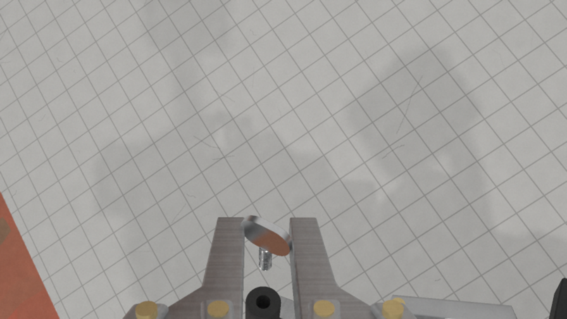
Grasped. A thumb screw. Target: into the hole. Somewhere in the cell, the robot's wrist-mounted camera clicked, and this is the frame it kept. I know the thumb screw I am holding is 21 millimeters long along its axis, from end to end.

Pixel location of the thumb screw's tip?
[265, 265]
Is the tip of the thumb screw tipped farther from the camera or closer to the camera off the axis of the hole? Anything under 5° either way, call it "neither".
neither
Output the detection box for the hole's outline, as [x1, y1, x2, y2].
[255, 295, 270, 308]
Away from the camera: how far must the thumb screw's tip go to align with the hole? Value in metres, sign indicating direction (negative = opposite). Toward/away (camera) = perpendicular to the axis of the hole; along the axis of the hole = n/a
-0.0065
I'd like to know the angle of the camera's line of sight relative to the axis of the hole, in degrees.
26.6
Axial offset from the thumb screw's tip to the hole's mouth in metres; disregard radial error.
0.0101 m
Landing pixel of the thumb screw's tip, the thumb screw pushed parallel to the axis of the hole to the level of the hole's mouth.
[264, 282]
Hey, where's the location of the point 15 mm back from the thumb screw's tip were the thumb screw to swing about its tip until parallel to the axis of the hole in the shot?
[266, 236]
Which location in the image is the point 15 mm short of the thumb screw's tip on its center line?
[266, 236]
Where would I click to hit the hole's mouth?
[263, 301]
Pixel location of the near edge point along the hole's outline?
[262, 308]
